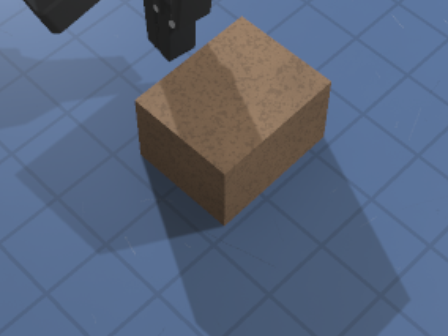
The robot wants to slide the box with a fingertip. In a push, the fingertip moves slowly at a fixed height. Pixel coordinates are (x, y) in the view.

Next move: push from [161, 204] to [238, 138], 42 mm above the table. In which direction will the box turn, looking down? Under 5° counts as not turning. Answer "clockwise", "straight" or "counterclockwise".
counterclockwise
